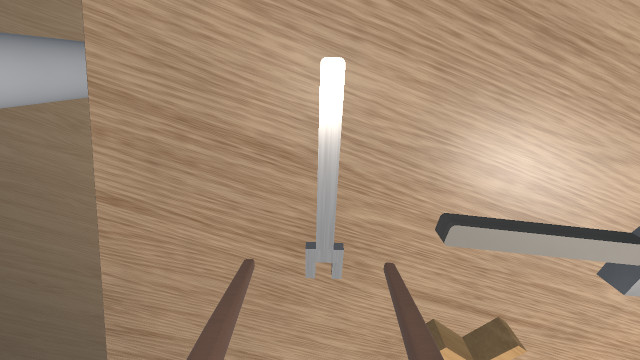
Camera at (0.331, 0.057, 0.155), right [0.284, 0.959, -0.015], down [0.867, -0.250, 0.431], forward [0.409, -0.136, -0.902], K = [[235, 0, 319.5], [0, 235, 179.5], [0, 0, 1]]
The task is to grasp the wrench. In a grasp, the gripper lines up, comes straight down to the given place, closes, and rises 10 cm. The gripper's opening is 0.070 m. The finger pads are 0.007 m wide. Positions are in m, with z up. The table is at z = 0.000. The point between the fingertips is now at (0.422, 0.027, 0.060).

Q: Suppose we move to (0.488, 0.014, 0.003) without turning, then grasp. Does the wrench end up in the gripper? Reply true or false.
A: true

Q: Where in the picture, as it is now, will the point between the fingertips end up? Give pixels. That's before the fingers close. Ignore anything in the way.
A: (327, 272)
